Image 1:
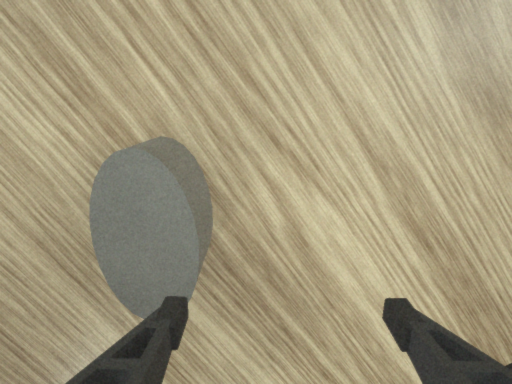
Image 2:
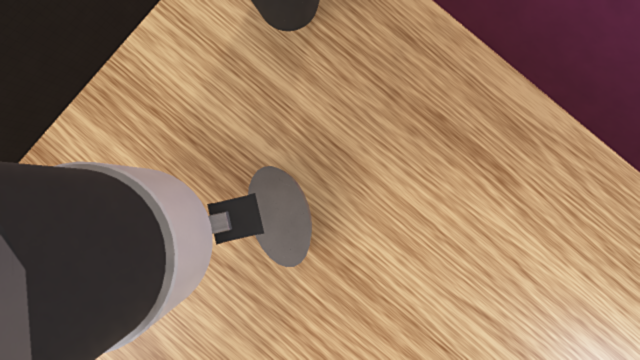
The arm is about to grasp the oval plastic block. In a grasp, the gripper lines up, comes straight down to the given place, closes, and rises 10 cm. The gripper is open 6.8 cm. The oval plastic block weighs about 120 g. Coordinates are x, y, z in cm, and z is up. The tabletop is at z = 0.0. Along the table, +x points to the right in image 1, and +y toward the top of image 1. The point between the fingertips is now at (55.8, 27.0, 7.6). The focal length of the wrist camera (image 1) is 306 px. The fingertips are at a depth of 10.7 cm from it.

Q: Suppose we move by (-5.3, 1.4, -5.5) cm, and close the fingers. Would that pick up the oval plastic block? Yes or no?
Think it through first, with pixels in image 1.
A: Open fingertips: (106, 213) and (240, 214)
Their height above the table: 2.2 cm
Way in: clear.
The fingers overlap it by 2.2 cm from their tips.
Width at the pads: 4.6 cm
Once gripped, the pads press on it about 5° from head-on.
Weight: about 120 g
Center of mass: (160, 223), 0.5 cm horizontally from the middle of where it's gripped
The pads can hold that.
Answer: Yes

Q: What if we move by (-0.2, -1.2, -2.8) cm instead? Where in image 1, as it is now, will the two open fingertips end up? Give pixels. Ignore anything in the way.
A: (200, 289) and (351, 290)

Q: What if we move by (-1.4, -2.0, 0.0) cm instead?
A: (153, 352) and (337, 354)
